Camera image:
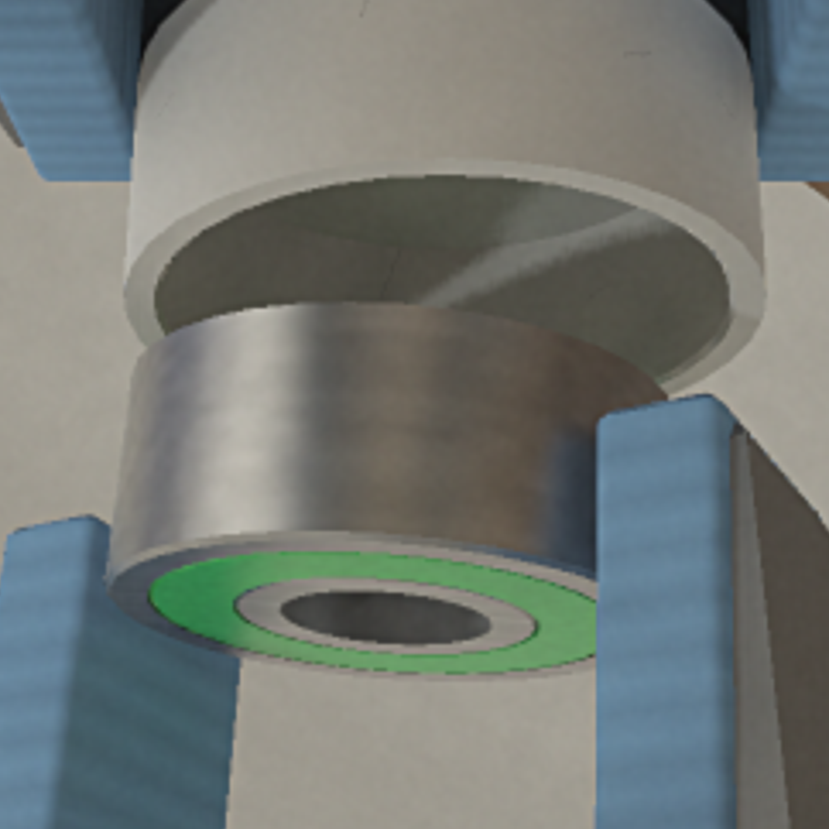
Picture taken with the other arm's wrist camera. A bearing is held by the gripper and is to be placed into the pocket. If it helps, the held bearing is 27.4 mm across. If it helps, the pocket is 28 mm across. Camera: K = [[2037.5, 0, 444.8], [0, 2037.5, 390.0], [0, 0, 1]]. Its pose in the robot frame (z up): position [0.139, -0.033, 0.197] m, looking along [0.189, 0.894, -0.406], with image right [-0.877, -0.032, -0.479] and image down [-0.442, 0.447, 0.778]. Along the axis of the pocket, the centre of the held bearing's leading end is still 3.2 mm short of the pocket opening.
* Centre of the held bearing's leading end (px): (402,409)
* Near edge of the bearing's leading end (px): (399,304)
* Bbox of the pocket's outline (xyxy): [160, 179, 730, 422]
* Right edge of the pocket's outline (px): (727,318)
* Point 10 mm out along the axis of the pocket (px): (445,507)
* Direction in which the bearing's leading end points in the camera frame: [0.07, -0.93, 0.35]
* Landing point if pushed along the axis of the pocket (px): (403,351)
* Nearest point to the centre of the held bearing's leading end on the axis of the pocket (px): (445,376)
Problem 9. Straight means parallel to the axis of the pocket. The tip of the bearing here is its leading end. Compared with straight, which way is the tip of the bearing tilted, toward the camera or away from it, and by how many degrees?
Toward the camera, 3°
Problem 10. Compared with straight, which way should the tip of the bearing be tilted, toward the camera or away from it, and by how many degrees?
Away from the camera, 3°
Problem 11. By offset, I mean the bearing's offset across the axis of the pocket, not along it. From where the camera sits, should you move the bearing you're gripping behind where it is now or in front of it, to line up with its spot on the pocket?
In front
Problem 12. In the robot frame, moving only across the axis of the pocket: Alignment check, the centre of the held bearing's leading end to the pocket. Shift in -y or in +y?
-y
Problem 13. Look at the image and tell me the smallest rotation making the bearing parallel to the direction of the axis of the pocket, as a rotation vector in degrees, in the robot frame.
[2, -4, 1]
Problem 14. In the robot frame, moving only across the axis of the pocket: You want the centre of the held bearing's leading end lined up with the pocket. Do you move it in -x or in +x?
-x
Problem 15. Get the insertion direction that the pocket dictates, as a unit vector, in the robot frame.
[0.48, -0.06, -0.88]
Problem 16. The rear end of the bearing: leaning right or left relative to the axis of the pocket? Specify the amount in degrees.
Left, 4°
